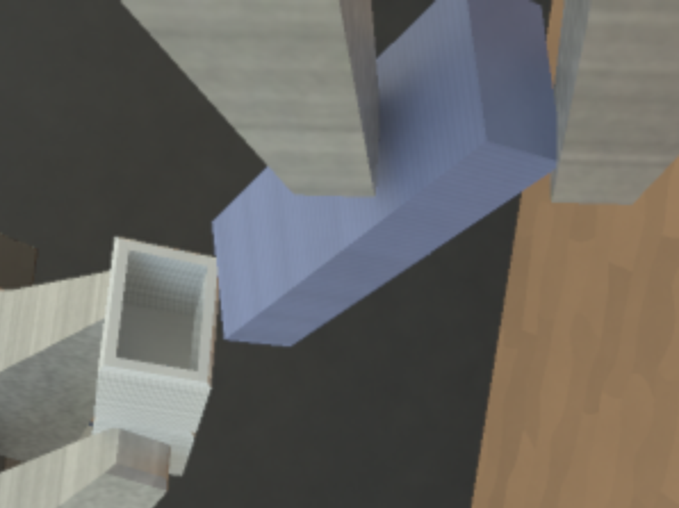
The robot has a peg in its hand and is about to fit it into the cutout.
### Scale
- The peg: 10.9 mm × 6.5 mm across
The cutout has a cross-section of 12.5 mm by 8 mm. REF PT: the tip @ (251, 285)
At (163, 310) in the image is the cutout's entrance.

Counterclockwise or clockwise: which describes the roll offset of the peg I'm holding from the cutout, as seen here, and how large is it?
Counterclockwise, 12°.

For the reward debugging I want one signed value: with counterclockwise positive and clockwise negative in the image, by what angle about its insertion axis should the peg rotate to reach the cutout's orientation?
-12°

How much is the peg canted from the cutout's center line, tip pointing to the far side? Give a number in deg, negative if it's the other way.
2

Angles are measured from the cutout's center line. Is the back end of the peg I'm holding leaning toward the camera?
Yes.

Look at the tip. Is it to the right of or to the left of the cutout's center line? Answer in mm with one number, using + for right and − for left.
7.3

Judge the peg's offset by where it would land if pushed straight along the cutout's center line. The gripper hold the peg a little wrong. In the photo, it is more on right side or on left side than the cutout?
Right side
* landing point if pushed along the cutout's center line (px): (226, 360)

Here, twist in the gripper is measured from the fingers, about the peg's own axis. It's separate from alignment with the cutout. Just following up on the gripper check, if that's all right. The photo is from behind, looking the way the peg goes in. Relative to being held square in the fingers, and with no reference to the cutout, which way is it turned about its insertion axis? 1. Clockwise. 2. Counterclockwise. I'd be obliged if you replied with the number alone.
2

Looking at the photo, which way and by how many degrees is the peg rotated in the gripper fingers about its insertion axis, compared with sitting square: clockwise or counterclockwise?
counterclockwise, 11°

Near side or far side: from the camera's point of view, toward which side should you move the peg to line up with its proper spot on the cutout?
Far side

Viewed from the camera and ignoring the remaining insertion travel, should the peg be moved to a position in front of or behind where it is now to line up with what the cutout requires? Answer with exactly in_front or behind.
behind
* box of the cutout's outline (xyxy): [115, 249, 207, 371]
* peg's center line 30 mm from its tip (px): (448, 124)

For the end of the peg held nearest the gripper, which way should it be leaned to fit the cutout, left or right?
left

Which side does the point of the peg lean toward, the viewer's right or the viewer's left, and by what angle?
The viewer's left, 17°
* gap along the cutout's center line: 15.3 mm
